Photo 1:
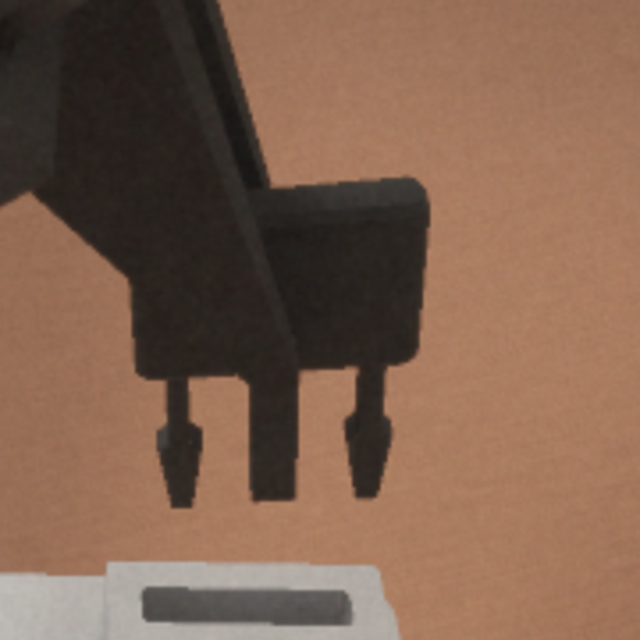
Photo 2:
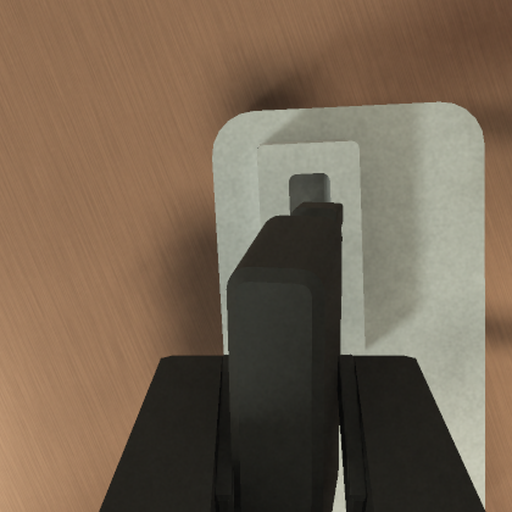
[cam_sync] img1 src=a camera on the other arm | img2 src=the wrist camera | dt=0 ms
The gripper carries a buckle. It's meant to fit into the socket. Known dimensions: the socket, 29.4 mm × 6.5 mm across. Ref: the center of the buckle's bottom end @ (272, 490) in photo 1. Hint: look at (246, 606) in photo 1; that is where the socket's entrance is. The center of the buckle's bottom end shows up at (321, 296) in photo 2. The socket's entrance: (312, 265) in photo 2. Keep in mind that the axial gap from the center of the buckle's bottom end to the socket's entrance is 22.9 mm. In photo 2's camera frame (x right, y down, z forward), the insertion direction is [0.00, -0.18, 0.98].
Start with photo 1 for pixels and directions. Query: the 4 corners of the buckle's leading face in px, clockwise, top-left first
(170, 483), (373, 472), (378, 498), (171, 509)
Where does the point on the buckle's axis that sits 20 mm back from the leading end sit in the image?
(273, 352)
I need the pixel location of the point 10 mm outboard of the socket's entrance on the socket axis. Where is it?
(257, 558)
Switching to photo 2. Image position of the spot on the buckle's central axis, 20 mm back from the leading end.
(301, 357)
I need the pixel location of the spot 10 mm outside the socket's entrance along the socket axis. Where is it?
(315, 277)
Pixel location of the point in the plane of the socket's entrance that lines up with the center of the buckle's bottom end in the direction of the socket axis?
(312, 265)
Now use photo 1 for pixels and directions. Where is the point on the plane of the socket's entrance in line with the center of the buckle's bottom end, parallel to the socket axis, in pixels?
(246, 606)
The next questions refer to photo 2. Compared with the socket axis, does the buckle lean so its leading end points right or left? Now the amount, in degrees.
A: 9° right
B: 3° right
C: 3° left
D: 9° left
A
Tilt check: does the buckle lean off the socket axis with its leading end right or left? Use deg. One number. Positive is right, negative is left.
9
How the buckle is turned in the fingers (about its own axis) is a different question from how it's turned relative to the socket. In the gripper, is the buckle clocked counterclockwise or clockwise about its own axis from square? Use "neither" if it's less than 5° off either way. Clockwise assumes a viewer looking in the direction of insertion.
neither
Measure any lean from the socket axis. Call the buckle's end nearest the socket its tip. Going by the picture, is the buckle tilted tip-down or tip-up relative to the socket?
tip-up
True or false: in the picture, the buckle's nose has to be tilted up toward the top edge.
False
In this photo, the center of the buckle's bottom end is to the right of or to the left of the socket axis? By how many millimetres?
0 mm
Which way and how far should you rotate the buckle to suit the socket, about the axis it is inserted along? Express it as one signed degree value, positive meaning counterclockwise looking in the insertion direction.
+3°
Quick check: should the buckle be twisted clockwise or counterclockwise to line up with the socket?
counterclockwise
